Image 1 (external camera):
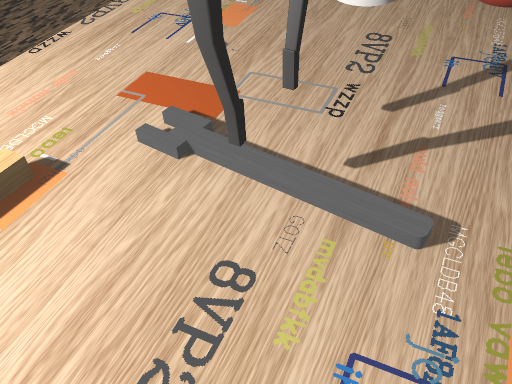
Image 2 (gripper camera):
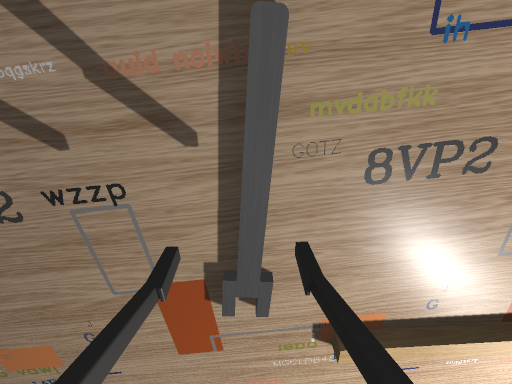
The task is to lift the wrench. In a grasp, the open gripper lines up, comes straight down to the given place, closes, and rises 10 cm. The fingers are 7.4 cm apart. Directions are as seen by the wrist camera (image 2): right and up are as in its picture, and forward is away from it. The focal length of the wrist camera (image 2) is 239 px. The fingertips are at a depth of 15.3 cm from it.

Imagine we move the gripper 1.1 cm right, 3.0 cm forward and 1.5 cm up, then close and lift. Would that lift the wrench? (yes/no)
no

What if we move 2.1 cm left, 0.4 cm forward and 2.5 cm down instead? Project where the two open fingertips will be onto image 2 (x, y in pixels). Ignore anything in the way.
(149, 288) and (262, 284)

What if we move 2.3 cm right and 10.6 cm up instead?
(215, 87) and (330, 84)
